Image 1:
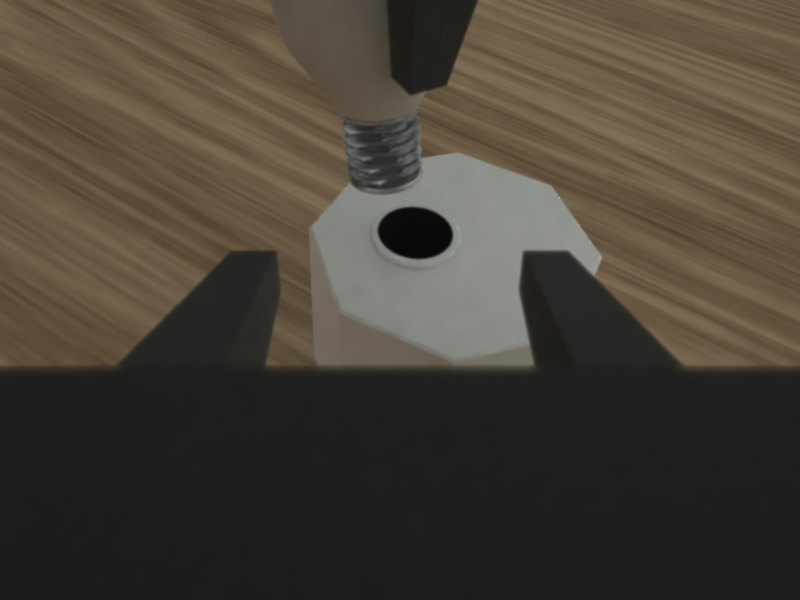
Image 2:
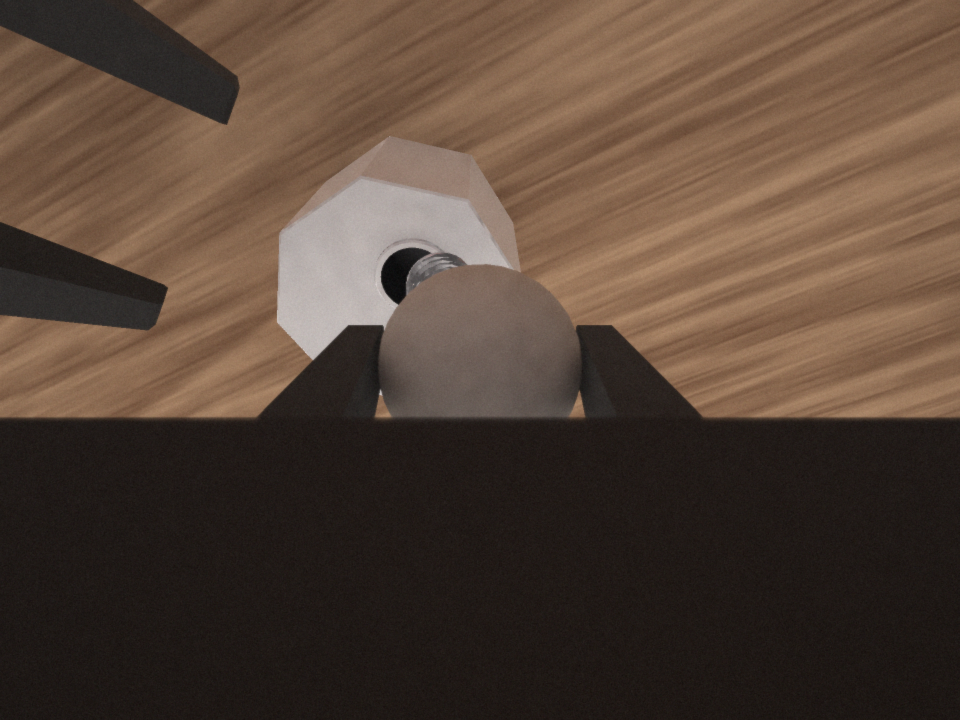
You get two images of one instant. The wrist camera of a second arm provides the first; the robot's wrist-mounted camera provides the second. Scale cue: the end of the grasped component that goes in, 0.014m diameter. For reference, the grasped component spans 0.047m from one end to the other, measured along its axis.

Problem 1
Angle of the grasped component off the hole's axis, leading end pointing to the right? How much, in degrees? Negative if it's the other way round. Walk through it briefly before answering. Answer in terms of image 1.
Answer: Leading end at (386, 178)
20 mm back along its center line: (375, 70)
If it were straight, that would be at (392, 81)
The difference has a component of 19.0 px to the left
At about 6.06 px/mm, that's 19.0 / 6.06 = 3.1 mm
Its back end leans asin(3.1 / 20) = 9° that way, so its leading end points to the right
=> 9
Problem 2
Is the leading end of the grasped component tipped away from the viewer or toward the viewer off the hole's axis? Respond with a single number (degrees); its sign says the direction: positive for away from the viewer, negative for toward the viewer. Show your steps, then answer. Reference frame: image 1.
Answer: If it were straight, the grasped component would be seen about 51° from end-on
It's seen about 63° from end-on
Its back end leans 63 - 51 = 12° away from the viewer, so its leading end points toward the viewer
=> -12
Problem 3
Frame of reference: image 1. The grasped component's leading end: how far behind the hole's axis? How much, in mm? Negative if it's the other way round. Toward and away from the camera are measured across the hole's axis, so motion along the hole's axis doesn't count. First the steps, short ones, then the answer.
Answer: Image 1: leading end at (386, 178), hole at (415, 232)
Image 2: leading end at (439, 283), hole at (414, 279)
Let g be the gap along the axis, d the offset away from image 1's camera, and s the offset to the right in image 1
s ≈ -6.5 mm
In image 1 it looks 9.2 mm out along the axis: 0.73 g + 0.69 d + 0.02 s = 9.2
In image 2 it looks 5.0 mm across the axis (right is positive): 0.95 d - 0.32 s = 5.0
Solving: g = 9.9 mm, d = 3.1 mm
=> 3.1
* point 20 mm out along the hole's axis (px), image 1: (425, 147)
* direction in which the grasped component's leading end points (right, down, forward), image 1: [0.08, 0.80, 0.59]
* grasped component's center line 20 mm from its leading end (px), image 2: (462, 330)
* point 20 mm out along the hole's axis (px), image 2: (403, 323)
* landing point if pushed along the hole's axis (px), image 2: (442, 264)
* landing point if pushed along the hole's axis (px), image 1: (383, 218)
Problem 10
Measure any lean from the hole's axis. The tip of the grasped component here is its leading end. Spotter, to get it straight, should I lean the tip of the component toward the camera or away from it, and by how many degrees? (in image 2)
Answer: Toward the camera, 4°
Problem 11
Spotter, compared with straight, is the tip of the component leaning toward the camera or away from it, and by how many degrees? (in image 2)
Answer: Away from the camera, 4°
